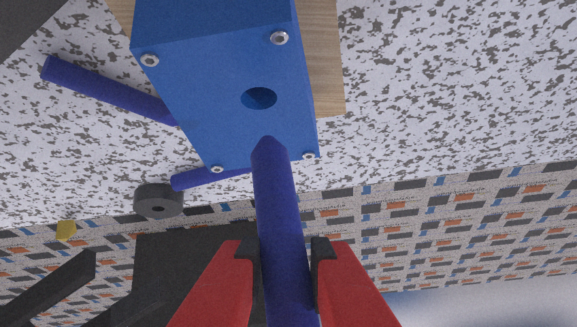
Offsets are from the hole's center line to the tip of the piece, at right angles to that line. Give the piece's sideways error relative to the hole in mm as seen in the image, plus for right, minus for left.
+2.6 mm
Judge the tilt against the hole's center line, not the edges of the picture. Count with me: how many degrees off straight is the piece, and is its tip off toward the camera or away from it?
15 degrees, away from the camera.
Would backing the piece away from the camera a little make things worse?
Yes
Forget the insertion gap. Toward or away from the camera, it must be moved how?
Toward the camera
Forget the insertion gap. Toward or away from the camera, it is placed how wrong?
Too far away from the camera
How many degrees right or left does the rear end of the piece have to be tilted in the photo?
3° left.
